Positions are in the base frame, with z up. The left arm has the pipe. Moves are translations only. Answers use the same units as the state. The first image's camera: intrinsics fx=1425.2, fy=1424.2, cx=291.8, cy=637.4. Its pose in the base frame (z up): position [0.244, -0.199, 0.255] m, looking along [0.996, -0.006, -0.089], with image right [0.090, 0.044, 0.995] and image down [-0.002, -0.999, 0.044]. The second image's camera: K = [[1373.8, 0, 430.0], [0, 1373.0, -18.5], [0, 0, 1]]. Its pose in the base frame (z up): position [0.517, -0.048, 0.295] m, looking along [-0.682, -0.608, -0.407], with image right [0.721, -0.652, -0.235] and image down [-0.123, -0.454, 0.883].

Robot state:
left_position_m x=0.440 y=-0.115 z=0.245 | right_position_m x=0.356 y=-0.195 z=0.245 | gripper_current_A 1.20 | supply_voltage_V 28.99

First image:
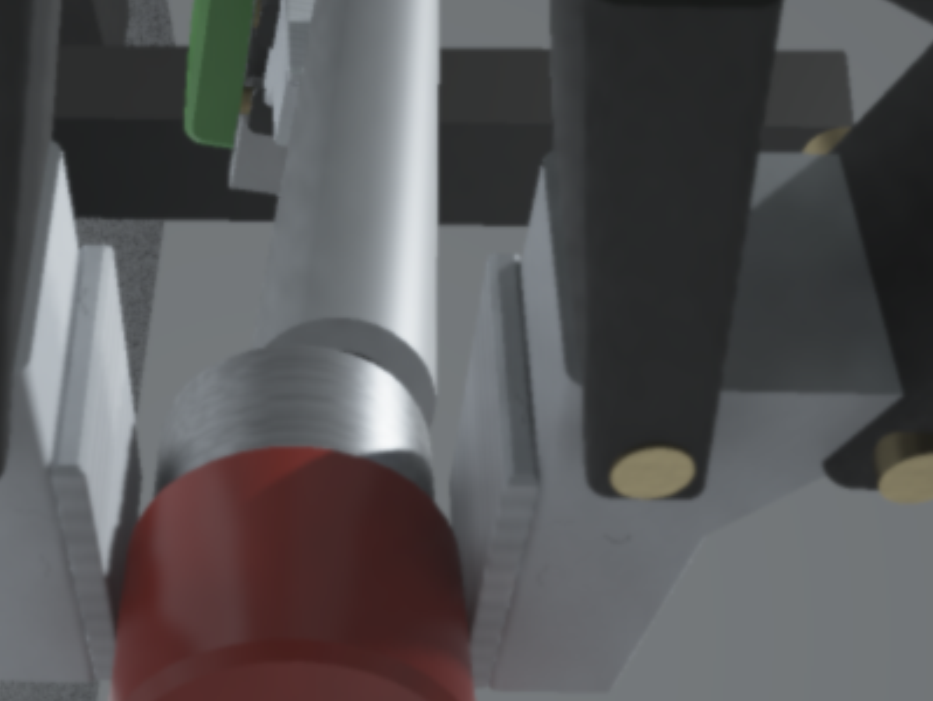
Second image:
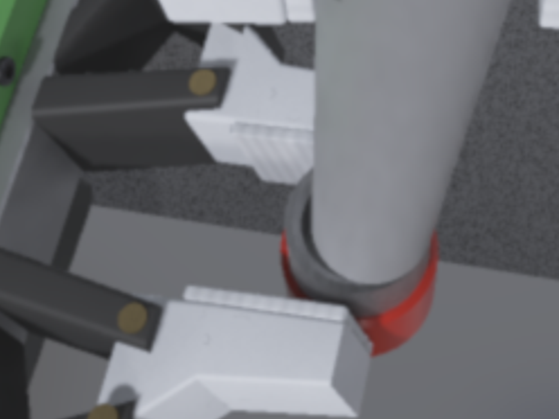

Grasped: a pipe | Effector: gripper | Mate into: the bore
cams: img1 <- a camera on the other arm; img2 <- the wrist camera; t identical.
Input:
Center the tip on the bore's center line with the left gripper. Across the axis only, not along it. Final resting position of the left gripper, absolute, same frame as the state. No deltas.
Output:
x=0.437 y=-0.113 z=0.241
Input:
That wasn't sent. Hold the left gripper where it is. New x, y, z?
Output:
x=0.440 y=-0.115 z=0.245
